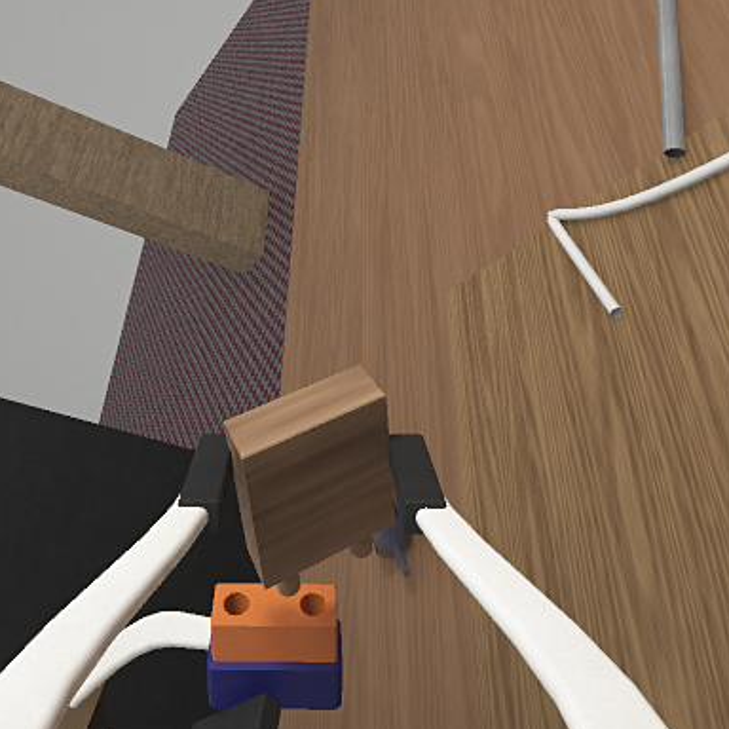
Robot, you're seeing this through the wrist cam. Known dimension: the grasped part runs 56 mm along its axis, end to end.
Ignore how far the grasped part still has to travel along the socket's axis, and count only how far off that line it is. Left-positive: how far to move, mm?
14.0 mm

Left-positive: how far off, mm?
-14.0 mm

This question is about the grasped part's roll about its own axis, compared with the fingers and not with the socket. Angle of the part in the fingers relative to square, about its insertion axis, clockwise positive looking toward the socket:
-25°

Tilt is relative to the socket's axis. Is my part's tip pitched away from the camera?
Yes.

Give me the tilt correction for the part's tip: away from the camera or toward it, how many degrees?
Toward the camera, 9°

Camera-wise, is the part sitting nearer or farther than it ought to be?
nearer

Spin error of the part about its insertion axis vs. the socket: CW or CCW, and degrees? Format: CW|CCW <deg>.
CCW 25

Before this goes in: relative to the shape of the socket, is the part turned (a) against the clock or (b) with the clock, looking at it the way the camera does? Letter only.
a

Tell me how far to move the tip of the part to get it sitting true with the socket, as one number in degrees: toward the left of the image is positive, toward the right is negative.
6°

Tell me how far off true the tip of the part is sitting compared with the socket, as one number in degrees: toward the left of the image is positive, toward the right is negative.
-6°
